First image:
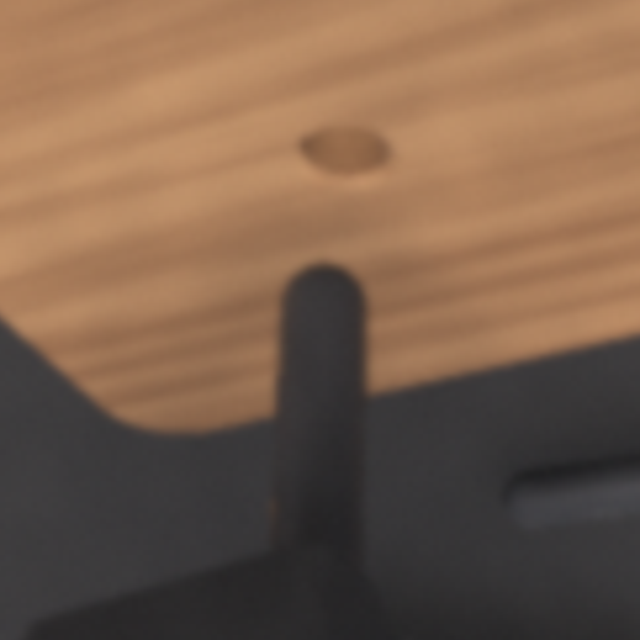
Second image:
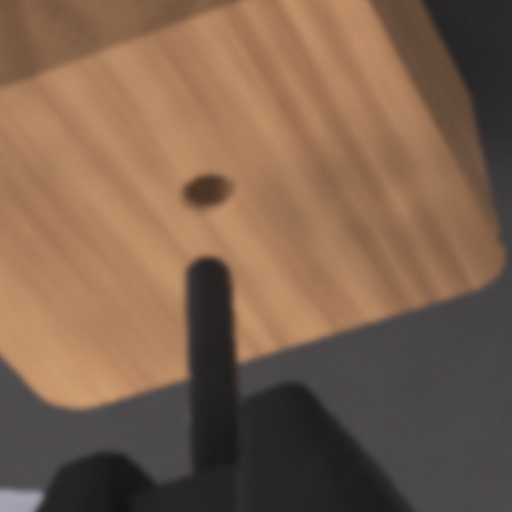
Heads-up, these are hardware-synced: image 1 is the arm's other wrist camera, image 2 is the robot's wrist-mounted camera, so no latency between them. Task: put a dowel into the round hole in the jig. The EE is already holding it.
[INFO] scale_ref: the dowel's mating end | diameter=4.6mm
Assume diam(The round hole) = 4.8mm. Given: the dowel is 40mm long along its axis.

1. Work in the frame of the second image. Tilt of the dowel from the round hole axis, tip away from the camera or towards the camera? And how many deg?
1° away
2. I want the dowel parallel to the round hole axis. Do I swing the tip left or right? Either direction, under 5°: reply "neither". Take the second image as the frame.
neither
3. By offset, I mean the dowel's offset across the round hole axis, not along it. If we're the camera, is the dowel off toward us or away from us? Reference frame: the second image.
away from us
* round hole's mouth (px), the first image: (345,158)
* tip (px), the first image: (324,270)
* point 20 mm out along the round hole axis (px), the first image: (333,489)
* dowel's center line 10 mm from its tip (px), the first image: (319,440)
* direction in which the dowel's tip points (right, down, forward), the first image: [0.03, -0.78, 0.62]
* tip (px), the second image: (207,261)
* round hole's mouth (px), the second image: (209,194)
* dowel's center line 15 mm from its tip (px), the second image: (214,395)
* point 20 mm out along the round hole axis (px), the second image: (218,366)
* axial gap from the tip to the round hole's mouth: 7.6 mm
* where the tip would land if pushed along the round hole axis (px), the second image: (204,200)
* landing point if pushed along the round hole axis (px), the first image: (329,152)
